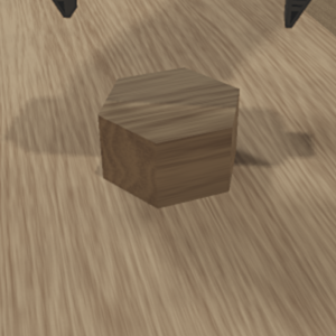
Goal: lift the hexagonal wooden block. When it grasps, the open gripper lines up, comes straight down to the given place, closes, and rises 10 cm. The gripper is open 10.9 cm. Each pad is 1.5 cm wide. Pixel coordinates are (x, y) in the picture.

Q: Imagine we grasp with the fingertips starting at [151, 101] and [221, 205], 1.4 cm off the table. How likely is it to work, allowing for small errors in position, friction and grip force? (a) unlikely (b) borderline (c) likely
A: c
